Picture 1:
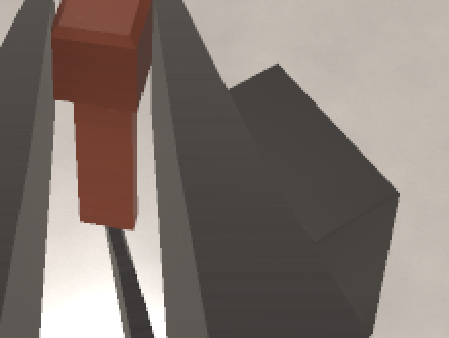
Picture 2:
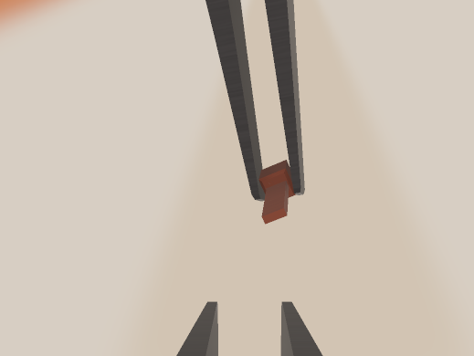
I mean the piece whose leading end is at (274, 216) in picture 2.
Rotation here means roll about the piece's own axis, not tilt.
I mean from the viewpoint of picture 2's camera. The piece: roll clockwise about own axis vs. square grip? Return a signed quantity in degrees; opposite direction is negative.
-13
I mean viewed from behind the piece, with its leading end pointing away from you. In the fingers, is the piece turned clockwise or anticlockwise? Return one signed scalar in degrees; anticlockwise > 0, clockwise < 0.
-13
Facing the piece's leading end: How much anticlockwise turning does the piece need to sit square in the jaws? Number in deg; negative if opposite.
-13
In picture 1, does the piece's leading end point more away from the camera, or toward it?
Away
